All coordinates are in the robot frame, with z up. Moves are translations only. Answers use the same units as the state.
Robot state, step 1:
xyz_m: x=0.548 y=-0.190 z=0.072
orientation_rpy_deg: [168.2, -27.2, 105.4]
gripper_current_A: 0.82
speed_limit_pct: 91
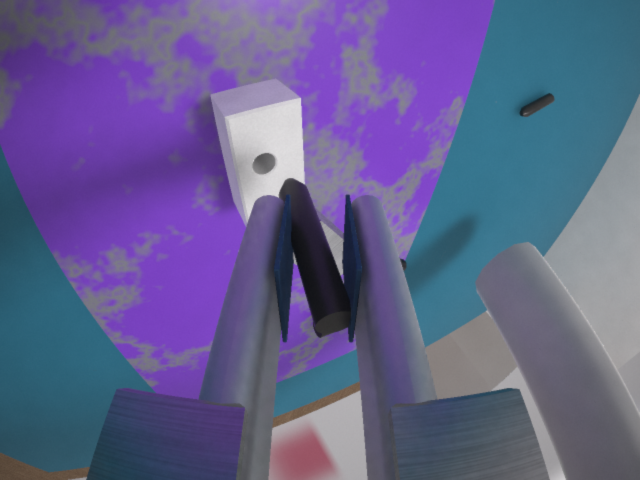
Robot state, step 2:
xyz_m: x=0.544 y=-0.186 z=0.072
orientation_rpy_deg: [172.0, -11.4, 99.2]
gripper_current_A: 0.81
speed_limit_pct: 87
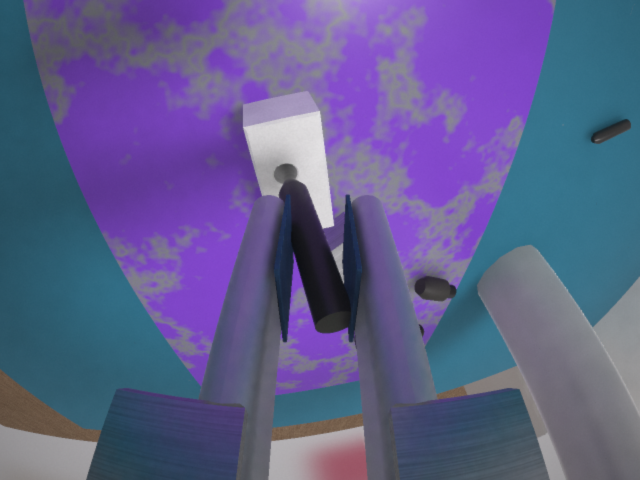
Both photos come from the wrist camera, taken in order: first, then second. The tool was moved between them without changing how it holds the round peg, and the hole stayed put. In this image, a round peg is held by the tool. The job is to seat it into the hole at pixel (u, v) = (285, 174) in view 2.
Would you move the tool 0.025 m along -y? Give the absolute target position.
x=0.544 y=-0.211 z=0.072

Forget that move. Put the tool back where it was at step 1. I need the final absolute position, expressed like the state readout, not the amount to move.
x=0.548 y=-0.190 z=0.072

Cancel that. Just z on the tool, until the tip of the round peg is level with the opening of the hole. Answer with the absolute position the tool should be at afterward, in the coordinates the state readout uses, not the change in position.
x=0.544 y=-0.186 z=0.049
